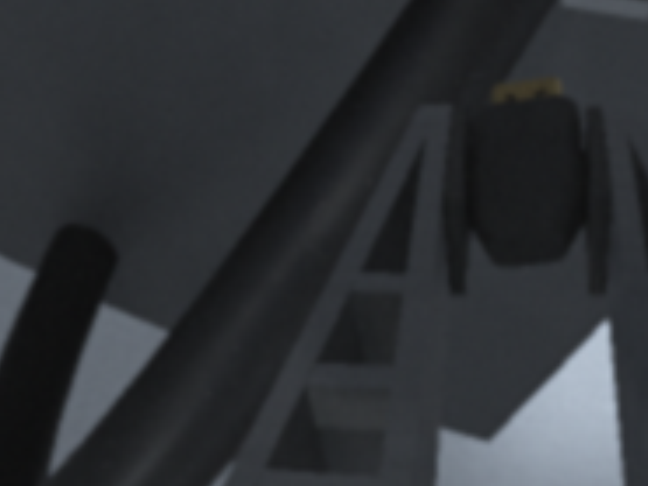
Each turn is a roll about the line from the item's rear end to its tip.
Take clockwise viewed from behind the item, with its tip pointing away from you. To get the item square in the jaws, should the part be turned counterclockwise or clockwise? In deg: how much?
clockwise, 10°
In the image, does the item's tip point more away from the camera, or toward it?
away
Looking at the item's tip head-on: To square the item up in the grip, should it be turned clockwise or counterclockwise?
counterclockwise
